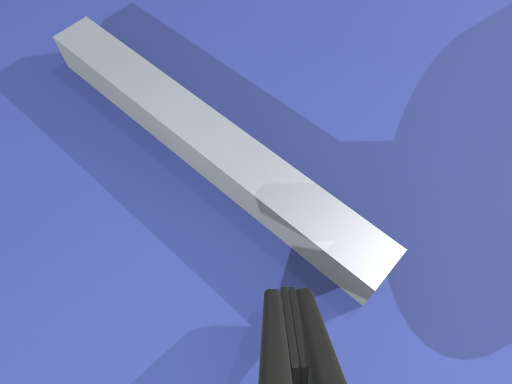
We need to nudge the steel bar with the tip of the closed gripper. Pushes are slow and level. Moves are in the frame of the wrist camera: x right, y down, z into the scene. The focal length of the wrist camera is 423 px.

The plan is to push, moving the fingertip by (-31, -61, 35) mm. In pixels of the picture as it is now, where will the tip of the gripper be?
(204, 126)

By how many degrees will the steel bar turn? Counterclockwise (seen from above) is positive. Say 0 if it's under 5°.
13
